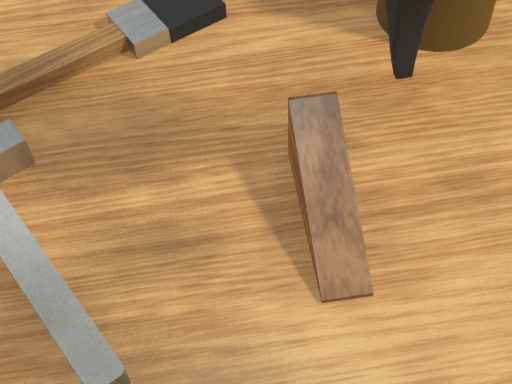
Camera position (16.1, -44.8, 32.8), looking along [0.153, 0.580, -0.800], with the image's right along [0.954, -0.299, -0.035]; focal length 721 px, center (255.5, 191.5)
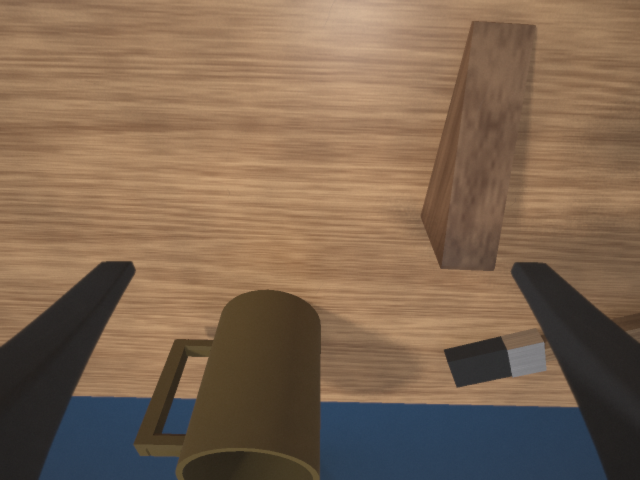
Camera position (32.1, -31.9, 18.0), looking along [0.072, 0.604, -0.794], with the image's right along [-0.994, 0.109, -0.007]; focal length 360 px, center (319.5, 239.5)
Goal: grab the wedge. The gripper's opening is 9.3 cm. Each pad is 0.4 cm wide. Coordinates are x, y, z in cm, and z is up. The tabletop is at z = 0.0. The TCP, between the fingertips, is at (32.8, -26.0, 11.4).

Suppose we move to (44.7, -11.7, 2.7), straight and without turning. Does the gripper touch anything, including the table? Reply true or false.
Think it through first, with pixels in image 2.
Path of the gripper's tip: (322, 266) to (175, 350)
Height above the table: 11.4 cm to 2.7 cm
After 15.1 cm, a finger hits the mug at (265, 450).
Answer: true

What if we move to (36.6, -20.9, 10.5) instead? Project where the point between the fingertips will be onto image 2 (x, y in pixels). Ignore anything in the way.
(231, 365)

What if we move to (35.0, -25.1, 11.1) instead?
(243, 290)

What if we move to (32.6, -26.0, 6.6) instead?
(326, 175)

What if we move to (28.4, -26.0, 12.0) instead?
(514, 269)

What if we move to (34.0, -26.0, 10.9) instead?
(275, 256)

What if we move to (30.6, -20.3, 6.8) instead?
(384, 291)

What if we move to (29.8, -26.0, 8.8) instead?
(421, 200)
